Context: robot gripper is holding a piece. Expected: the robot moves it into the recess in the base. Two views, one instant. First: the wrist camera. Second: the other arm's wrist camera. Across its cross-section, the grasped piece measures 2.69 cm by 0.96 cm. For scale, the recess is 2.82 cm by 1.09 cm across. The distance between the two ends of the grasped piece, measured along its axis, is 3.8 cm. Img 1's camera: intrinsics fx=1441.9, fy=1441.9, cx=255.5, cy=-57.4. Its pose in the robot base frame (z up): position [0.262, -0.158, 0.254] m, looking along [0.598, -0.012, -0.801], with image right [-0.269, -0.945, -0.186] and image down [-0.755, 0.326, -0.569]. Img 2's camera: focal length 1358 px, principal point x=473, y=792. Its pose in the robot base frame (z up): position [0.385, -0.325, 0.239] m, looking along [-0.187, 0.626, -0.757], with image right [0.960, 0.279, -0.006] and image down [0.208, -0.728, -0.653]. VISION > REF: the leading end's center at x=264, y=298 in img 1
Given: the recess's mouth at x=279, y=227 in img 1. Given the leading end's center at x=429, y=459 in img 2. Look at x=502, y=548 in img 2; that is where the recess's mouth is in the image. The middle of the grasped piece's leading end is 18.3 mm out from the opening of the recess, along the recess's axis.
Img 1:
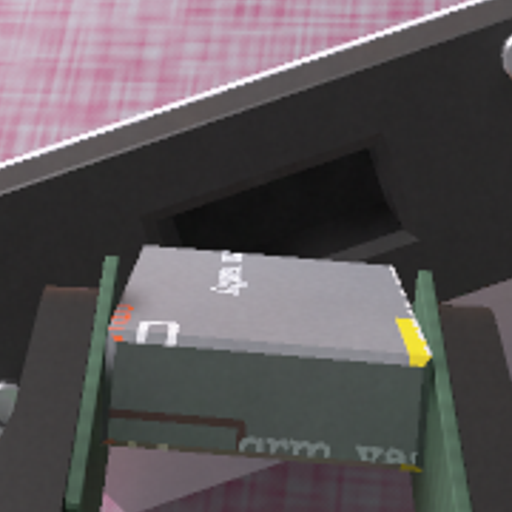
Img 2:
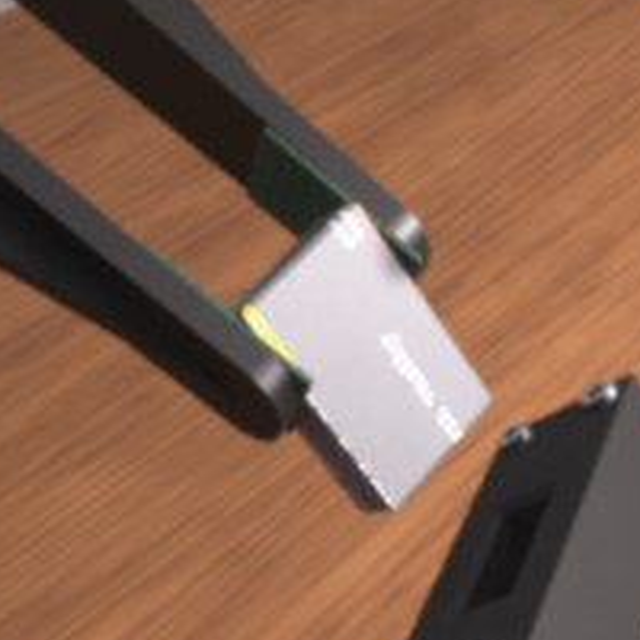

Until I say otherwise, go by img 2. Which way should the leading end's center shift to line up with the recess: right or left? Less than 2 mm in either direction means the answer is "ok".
ok
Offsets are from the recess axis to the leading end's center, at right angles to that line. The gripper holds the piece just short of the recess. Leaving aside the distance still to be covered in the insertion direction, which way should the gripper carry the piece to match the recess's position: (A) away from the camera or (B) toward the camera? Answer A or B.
B
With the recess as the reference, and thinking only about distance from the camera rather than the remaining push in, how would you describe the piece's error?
Further from the camera than the target
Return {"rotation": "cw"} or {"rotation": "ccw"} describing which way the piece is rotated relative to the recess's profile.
{"rotation": "cw"}
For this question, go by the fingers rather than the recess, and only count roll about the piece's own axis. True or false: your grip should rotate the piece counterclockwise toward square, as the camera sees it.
True
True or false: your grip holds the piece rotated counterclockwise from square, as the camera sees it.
False
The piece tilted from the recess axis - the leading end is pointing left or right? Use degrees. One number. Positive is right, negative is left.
-1
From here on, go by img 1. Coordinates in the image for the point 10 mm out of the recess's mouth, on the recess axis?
x=282, y=245
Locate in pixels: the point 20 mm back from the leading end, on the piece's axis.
x=264, y=346
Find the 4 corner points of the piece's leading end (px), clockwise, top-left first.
x=151, y=251, x=384, y=271, x=378, y=345, x=144, y=326
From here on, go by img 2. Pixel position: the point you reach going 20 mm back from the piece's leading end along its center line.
x=355, y=358
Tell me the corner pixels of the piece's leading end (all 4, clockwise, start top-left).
x=459, y=411, x=488, y=405, x=396, y=509, x=369, y=513
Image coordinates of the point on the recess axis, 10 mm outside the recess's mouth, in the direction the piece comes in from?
x=467, y=503
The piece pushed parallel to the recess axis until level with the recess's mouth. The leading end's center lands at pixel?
x=493, y=542
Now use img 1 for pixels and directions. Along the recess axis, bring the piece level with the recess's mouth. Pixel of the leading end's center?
x=261, y=261
